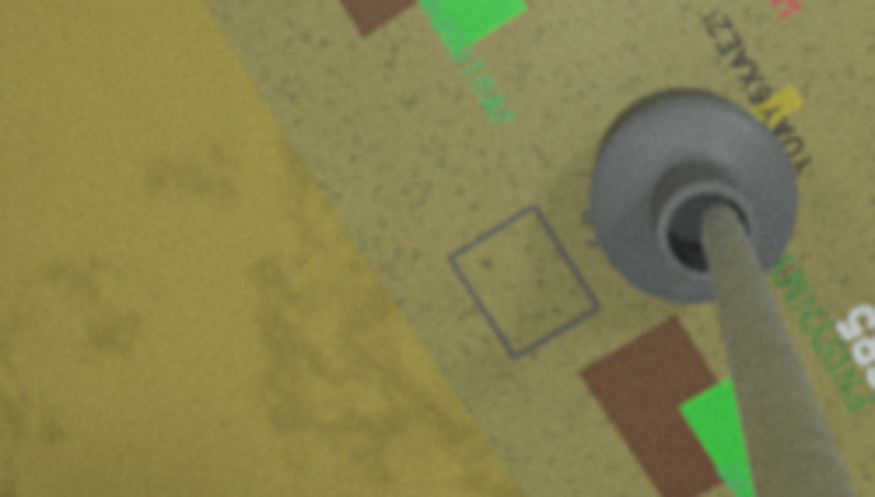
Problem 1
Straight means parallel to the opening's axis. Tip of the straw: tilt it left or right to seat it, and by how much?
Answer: Left by 2°
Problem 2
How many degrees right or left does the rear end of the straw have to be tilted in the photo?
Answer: 2° right.
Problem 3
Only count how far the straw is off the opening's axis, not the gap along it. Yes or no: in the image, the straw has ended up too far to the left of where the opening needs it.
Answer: No
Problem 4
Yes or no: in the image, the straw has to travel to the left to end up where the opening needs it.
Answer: Yes
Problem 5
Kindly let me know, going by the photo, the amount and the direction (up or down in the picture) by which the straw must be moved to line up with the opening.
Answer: Down, 2 mm
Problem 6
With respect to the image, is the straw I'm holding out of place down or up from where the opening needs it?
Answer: up
